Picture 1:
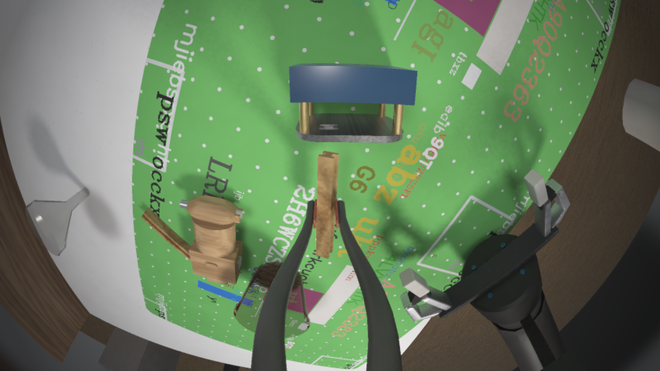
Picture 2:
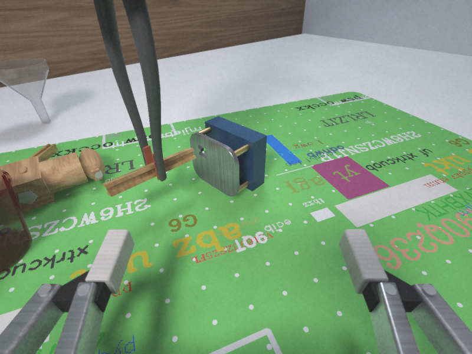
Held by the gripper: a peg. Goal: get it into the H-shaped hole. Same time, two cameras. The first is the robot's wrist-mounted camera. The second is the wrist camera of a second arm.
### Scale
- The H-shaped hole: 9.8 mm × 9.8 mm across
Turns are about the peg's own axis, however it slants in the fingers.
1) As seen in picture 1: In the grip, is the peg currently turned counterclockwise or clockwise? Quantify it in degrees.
clockwise, 22°

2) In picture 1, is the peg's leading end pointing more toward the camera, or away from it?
toward

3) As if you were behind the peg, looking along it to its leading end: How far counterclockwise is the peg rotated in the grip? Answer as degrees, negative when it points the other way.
+22

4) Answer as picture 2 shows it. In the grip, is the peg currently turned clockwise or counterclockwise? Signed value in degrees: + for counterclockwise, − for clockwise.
+22

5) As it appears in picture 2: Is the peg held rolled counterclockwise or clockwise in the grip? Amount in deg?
counterclockwise, 22°
